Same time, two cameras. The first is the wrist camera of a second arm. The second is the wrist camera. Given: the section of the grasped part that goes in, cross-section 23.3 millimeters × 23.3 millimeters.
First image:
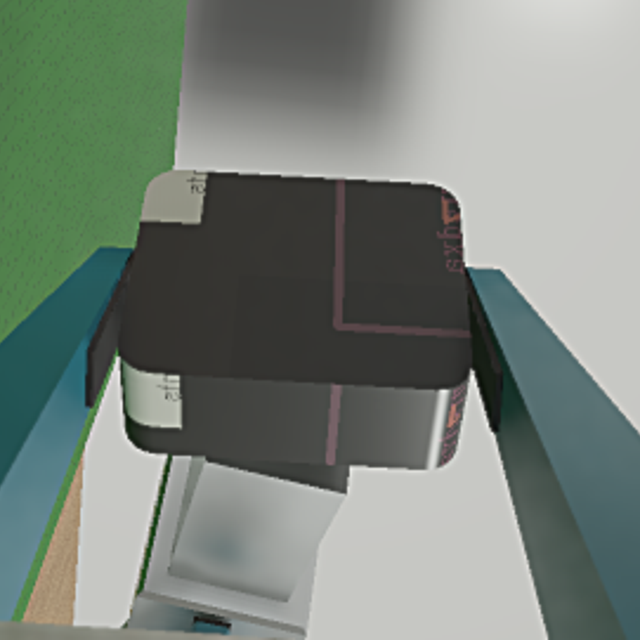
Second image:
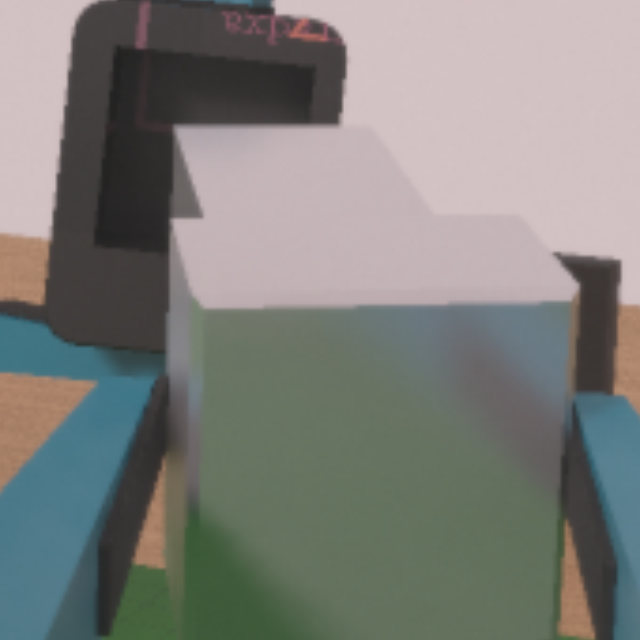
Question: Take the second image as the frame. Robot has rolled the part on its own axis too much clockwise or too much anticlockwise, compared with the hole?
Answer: anticlockwise
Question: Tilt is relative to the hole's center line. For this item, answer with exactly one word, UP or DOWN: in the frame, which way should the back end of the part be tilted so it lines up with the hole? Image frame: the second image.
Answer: UP
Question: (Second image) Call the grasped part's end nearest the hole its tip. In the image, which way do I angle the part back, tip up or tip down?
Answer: Tip down
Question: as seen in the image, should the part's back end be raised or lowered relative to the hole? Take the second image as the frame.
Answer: it should be raised.
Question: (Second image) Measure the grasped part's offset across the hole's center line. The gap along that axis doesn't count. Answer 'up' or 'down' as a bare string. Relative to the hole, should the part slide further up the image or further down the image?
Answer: up
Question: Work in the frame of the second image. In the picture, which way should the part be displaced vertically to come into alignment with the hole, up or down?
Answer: Up
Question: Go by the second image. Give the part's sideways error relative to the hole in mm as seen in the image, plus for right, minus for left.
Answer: +9 mm
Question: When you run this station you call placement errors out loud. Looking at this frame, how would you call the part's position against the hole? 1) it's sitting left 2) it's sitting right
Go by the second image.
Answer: 2
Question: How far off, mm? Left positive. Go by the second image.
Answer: -9 mm
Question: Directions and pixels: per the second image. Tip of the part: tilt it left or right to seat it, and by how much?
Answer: Right by 7.5°
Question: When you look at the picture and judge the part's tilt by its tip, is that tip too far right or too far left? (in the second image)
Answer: The tip is too far left.
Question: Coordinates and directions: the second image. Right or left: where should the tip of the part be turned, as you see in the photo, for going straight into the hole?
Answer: right
